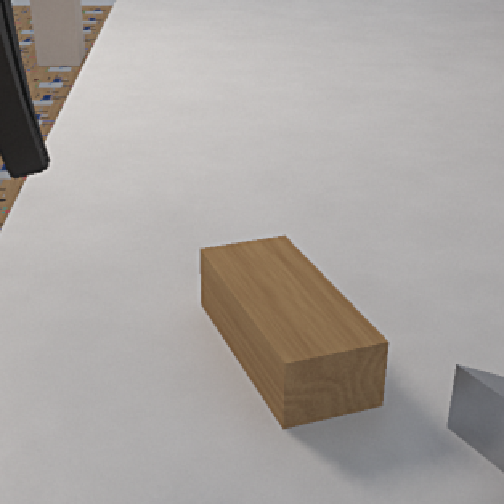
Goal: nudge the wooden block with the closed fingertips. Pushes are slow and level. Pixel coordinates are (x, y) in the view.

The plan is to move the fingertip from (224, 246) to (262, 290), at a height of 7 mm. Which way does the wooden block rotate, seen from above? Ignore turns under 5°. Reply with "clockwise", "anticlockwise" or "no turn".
no turn
